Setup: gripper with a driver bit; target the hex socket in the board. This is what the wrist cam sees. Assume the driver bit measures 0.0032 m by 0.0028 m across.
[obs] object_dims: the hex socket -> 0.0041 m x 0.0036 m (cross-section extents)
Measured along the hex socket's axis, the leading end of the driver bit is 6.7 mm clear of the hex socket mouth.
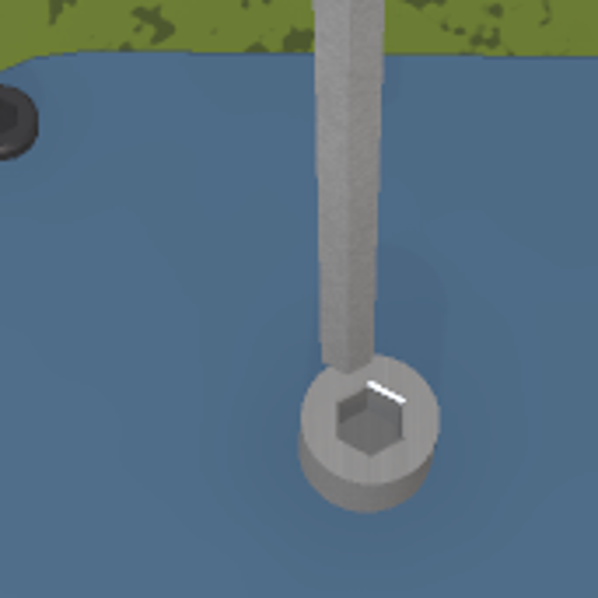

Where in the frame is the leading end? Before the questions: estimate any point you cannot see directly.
(347, 348)

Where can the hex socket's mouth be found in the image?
(370, 418)

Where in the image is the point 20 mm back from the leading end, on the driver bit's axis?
(348, 198)

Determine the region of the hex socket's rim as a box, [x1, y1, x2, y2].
[338, 386, 402, 450]

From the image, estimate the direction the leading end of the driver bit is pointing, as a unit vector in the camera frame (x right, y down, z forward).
[-0.02, 0.34, 0.94]

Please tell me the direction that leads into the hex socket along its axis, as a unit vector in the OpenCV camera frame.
[-0.07, 0.37, 0.93]

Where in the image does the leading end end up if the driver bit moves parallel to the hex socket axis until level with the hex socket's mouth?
(341, 393)

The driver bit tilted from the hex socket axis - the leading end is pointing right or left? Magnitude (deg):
2.4° right

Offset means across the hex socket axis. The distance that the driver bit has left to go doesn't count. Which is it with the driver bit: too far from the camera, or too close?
Too far from the camera, 1.3 mm.

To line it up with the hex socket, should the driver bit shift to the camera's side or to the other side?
the camera's side

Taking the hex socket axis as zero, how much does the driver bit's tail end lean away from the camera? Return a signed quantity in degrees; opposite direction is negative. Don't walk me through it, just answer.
-1.9

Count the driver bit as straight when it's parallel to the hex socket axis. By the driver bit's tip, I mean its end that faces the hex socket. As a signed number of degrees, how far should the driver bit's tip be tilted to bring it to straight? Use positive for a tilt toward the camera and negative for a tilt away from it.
+1.9°
